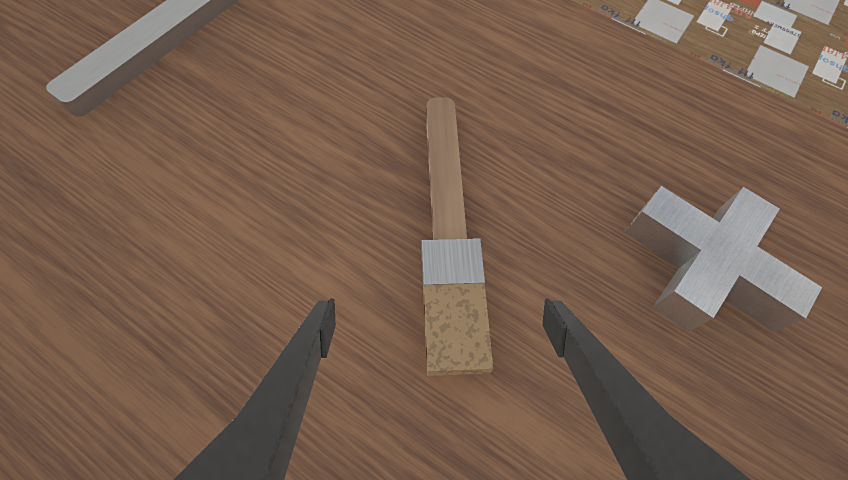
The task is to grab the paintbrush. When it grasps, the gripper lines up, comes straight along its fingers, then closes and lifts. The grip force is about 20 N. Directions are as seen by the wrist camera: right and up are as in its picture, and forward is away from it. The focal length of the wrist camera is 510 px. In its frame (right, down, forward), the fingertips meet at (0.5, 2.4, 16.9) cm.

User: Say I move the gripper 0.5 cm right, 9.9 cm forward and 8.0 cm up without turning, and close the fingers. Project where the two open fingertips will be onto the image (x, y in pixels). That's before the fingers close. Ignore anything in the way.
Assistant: (378, 132) and (509, 133)

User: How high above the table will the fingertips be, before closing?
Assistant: 4.9 cm

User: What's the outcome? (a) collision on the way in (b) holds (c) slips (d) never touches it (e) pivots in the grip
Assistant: d

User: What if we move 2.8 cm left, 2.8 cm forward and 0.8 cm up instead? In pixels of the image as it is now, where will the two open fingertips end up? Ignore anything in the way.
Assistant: (276, 279) and (455, 280)

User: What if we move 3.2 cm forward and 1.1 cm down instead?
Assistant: (349, 329) and (524, 329)
